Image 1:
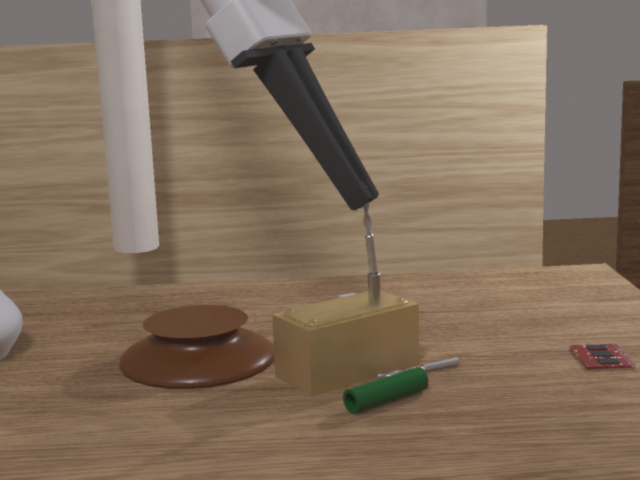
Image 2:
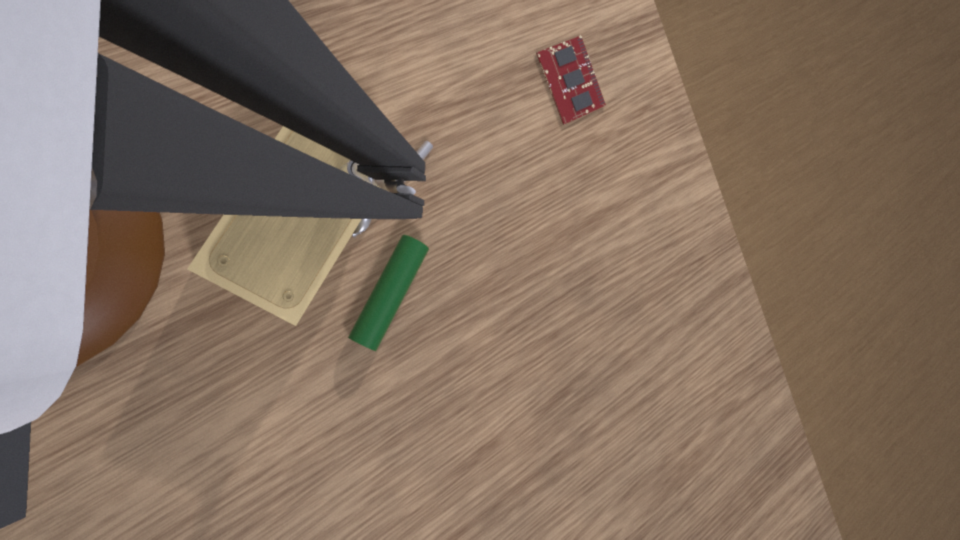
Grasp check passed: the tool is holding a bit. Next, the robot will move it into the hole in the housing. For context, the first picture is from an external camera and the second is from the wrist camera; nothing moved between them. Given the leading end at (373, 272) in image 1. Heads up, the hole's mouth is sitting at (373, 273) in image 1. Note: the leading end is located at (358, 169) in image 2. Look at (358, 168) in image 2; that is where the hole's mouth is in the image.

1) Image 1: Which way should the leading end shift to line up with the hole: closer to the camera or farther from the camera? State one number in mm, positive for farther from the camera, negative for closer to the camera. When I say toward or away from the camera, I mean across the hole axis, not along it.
0
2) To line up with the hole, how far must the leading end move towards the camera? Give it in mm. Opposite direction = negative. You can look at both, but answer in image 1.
0
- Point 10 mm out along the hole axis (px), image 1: (373, 259)
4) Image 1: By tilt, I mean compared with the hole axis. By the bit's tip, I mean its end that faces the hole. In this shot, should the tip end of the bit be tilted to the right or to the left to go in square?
It should be tilted to the left.
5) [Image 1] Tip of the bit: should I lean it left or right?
Left.
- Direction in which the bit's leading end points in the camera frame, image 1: [0.14, 0.89, 0.43]
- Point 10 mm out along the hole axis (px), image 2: (364, 164)
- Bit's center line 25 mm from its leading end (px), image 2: (373, 175)
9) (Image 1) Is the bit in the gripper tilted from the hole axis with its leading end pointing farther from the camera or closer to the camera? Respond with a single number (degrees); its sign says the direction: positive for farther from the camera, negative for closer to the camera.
12
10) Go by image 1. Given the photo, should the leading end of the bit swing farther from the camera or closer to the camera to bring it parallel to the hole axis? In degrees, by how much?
12° closer
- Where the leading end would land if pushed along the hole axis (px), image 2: (358, 169)
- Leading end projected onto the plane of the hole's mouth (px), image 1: (373, 273)
